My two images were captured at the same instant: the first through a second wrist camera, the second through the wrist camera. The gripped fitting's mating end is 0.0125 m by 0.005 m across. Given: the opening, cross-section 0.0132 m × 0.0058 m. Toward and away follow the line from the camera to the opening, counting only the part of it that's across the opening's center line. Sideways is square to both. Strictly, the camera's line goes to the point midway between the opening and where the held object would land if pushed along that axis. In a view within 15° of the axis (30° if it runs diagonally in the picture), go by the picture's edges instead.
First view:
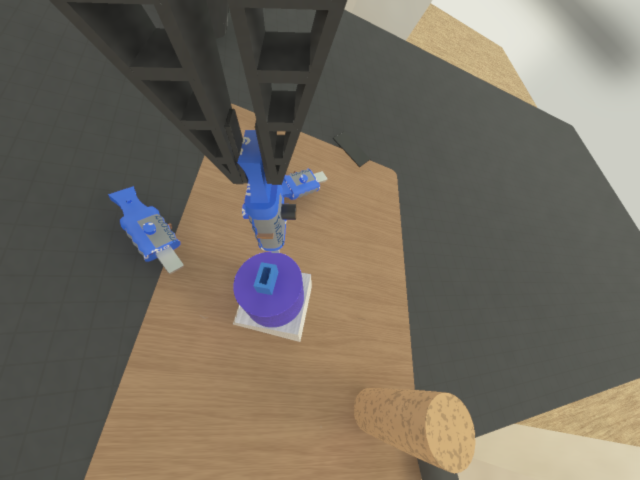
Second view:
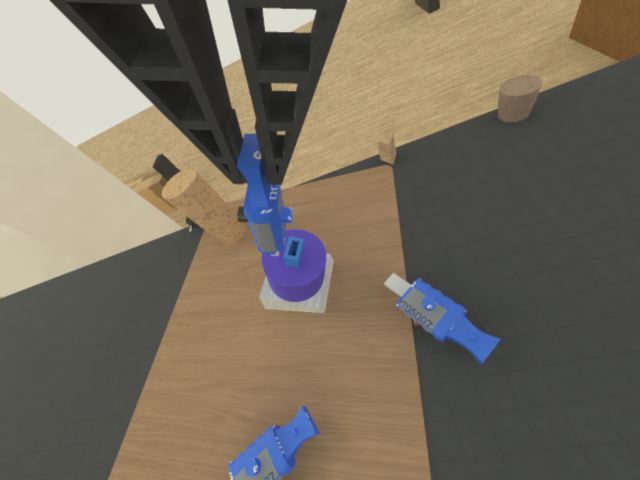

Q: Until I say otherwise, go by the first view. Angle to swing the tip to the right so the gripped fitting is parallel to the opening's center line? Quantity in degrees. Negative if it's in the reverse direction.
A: +1
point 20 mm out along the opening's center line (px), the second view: (292, 234)
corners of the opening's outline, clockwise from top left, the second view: (292, 240), (299, 241), (295, 256), (288, 254)
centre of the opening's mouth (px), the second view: (293, 248)
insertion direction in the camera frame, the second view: [-0.04, 0.51, 0.86]
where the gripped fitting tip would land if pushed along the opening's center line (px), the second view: (279, 262)
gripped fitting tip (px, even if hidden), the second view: (276, 248)

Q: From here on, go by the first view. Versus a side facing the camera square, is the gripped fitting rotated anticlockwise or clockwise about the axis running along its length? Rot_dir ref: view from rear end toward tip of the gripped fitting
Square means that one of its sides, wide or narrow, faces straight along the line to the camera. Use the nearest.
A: clockwise
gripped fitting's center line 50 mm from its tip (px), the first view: (265, 198)
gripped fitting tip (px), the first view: (276, 245)

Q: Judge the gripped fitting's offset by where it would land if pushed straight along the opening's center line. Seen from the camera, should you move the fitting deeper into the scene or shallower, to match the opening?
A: Shallower

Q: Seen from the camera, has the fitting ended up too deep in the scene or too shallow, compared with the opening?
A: Too deep
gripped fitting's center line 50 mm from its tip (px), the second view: (264, 202)
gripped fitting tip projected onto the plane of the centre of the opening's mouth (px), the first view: (280, 259)
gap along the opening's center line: 22.8 mm
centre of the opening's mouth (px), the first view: (265, 275)

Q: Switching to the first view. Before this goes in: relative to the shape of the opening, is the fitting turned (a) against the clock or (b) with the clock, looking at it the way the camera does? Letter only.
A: a

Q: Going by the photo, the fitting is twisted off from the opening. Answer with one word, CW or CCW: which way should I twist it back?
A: CW
